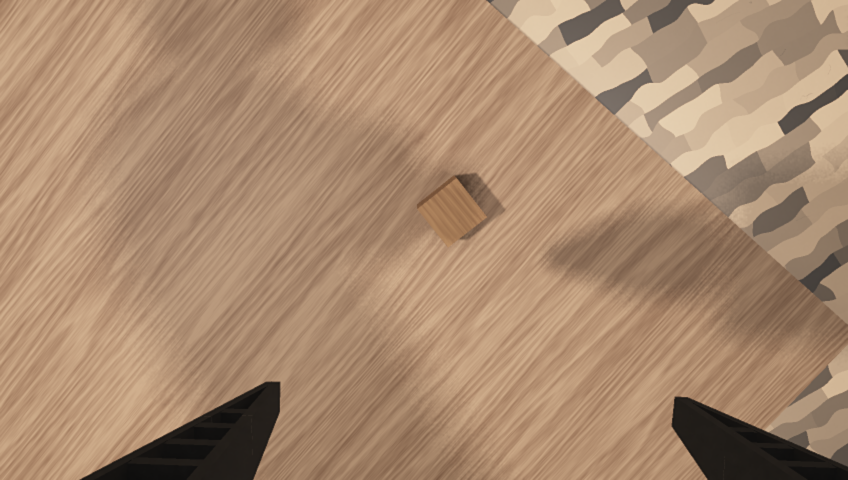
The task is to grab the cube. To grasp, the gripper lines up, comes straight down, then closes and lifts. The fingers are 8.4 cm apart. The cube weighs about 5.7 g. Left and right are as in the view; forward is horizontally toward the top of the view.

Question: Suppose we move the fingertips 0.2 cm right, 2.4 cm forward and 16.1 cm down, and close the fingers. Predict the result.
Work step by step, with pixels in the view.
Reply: Open fingertips: (355, 205) and (544, 213)
Their height above the table: 0.8 cm
Way in: clear.
The fingers overlap it by 1.4 cm from their tips.
Width at the pads: 2.9 cm
Once gripped, the pads press on it head-on.
Weight: about 5.7 g
Center of mass: (450, 210), 0.1 cm horizontally from the middle of where it's gripped
The pads can hold that.
Answer: It's held firmly, and lifts cleanly.
